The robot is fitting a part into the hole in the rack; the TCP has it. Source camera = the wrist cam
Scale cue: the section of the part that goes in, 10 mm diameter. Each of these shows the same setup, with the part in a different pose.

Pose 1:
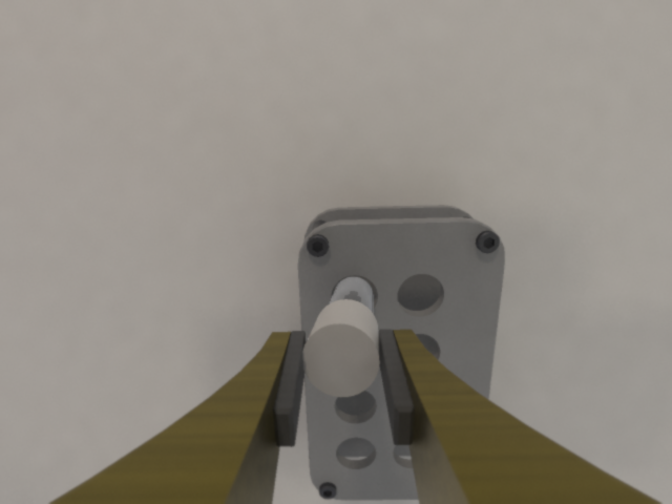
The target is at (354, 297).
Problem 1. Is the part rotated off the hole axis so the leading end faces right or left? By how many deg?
Right, 4°
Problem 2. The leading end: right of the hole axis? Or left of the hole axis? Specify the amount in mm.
0 mm
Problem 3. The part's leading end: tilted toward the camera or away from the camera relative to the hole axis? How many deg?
Away, 10°
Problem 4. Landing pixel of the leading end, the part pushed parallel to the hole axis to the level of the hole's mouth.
(353, 291)
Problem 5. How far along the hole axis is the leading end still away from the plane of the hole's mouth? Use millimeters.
2 mm

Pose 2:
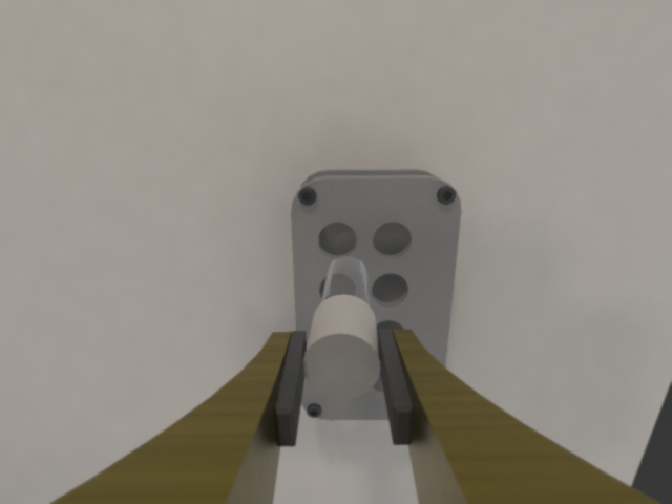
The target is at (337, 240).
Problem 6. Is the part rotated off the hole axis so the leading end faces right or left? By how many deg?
Right, 3°
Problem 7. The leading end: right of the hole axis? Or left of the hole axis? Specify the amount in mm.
Right, 2 mm
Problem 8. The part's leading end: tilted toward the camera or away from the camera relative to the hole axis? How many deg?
0°
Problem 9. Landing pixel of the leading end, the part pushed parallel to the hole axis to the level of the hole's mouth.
(345, 242)
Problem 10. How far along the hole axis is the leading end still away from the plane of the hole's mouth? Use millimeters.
26 mm

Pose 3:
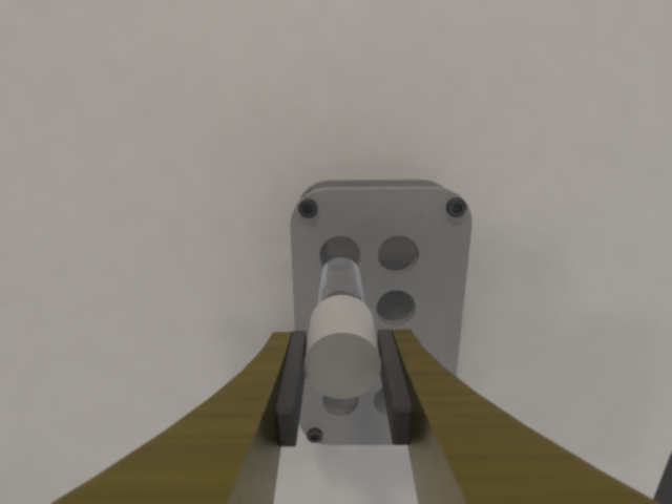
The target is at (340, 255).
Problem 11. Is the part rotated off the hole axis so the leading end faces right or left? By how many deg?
0°
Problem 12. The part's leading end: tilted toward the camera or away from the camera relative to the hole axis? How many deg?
0°
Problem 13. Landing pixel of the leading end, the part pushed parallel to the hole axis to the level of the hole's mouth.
(340, 253)
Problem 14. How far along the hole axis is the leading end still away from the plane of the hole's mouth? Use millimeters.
18 mm

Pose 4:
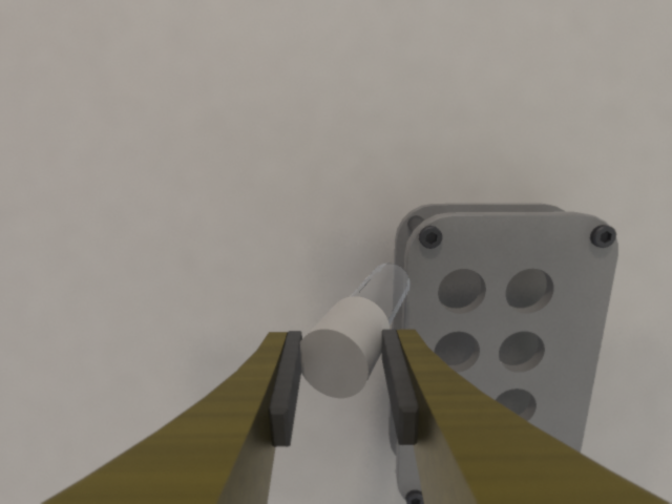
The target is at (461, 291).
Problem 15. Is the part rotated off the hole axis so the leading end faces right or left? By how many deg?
Right, 21°
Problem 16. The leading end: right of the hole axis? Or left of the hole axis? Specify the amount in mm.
Left, 19 mm
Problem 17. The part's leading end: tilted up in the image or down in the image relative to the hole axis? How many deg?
Up, 1°
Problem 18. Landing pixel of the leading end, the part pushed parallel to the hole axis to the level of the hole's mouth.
(389, 277)
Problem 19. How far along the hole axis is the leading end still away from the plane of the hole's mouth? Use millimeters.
3 mm

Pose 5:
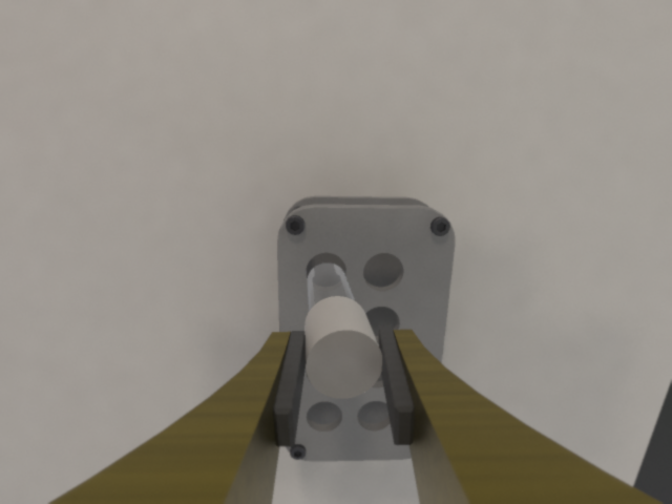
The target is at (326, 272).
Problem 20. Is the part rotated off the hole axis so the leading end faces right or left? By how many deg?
Left, 3°
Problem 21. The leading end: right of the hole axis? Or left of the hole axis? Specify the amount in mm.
0 mm
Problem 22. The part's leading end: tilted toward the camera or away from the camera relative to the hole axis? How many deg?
Away, 1°
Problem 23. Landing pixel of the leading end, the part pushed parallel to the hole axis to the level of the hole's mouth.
(325, 259)
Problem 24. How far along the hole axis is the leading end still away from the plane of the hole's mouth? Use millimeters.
17 mm

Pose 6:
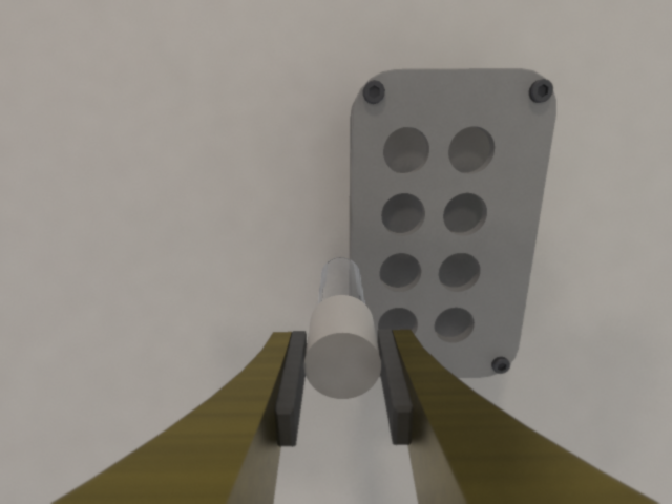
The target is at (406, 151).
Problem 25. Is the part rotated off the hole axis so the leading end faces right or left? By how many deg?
0°
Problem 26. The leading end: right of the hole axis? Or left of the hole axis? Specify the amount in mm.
Left, 18 mm
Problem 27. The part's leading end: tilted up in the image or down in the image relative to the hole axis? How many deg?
0°
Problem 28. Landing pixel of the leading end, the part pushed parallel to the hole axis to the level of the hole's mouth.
(340, 256)
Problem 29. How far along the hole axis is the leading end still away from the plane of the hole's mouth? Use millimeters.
Can't tell exactly when looking along the axis: roughly 8 to 20 mm. A side view would help.

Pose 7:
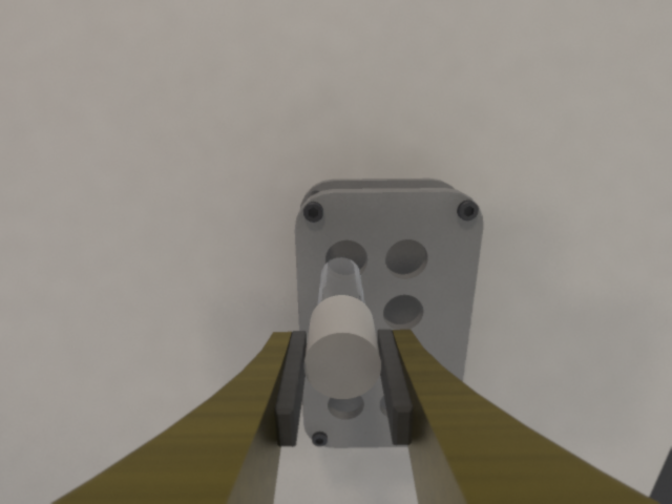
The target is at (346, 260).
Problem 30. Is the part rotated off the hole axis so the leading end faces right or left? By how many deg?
Right, 1°
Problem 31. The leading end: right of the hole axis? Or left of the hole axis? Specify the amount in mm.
Left, 2 mm
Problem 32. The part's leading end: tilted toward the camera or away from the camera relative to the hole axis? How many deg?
Away, 2°
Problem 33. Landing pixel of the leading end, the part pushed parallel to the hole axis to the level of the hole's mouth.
(339, 256)
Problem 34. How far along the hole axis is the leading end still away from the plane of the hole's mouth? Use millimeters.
13 mm
